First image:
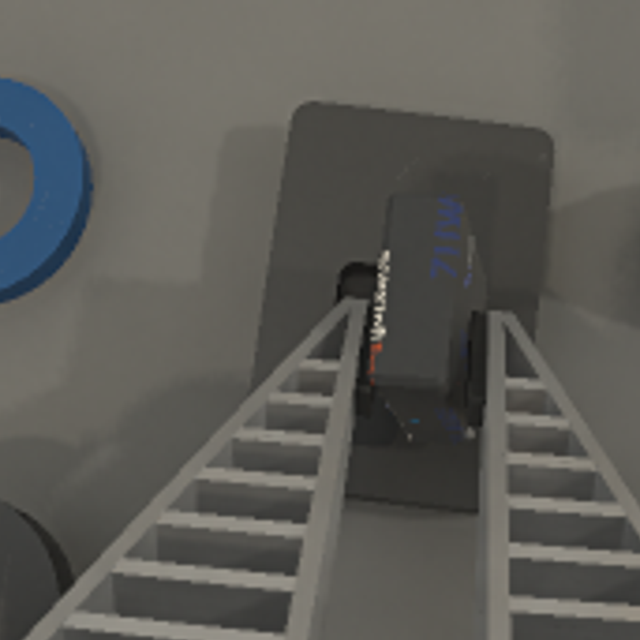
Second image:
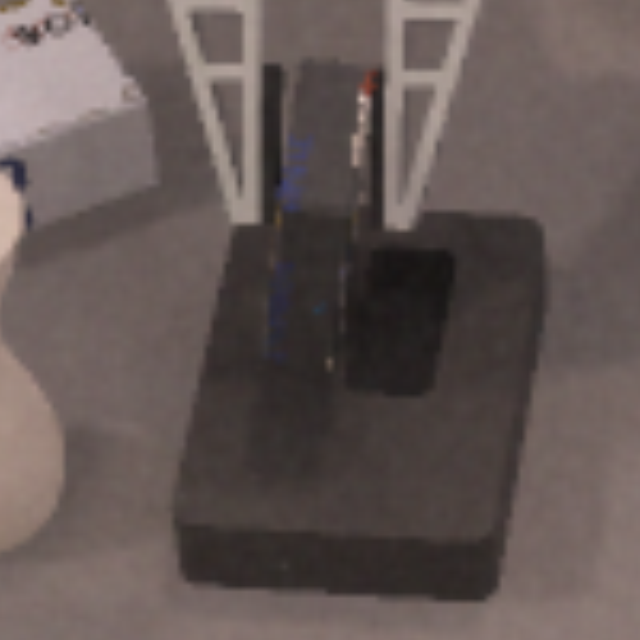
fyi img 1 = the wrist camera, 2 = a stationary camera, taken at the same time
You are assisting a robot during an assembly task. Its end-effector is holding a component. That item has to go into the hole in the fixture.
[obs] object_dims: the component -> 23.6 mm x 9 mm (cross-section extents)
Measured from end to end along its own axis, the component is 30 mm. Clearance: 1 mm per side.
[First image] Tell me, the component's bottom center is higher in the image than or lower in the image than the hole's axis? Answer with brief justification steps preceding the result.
Bottom at (448, 359), hole at (367, 353)
Gap along the axis ≈ 3.2 mm
Pushed straight in, it lands at (447, 363)
Its miss has a component of 10.1 px toward the bottom of the picture
Scale that way ≈ 7.14 px/mm
Offset = 10.1 / 7.14 = 1.4 mm
Final answer: Lower
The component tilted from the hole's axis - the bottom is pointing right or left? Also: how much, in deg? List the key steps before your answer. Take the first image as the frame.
Bottom at (448, 359)
30 mm back along its center line: (415, 285)
If it were straight, that would be at (457, 312)
The difference has a component of 42.1 px left
At about 8.78 px/mm, that's 42.1 / 8.78 = 4.8 mm
Its back end leans asin(4.8 / 30) = 9° that way, so its bottom points right
Final answer: Right, 9°
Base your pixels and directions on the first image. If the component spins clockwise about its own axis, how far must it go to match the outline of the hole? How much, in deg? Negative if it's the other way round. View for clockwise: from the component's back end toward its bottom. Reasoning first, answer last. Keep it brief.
Across its bottom, its midline runs from (422, 358) to (474, 360)
Matched to the hole, that would run from (422, 357) to (474, 361)
So it's rolled about 2° counterclockwise
Final answer: 2
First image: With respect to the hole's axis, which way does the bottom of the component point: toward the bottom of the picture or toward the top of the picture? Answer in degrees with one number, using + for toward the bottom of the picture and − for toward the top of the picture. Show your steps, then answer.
Bottom at (448, 359)
30 mm back along its center line: (415, 285)
If it were straight, that would be at (457, 312)
The difference has a component of 28.0 px toward the top of the picture
At about 8.56 px/mm, that's 28.0 / 8.56 = 3.3 mm
Its back end leans asin(3.3 / 30) = 6° that way, so its bottom points toward the bottom of the picture
Final answer: 6
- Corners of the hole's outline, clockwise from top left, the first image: (341, 260), (418, 269), (395, 449), (316, 439)
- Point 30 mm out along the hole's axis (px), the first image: (361, 306)
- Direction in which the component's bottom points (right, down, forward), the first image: [0.15, 0.25, 0.95]
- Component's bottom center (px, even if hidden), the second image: (307, 296)
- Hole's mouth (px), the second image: (400, 320)
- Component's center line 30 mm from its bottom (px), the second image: (327, 134)
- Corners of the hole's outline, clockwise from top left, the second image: (370, 245), (459, 250), (431, 398), (341, 392)
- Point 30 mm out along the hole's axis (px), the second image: (382, 138)
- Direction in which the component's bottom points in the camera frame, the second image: [-0.21, 0.54, 0.81]
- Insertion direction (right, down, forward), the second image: [-0.04, 0.63, 0.77]
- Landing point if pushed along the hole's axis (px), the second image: (310, 314)
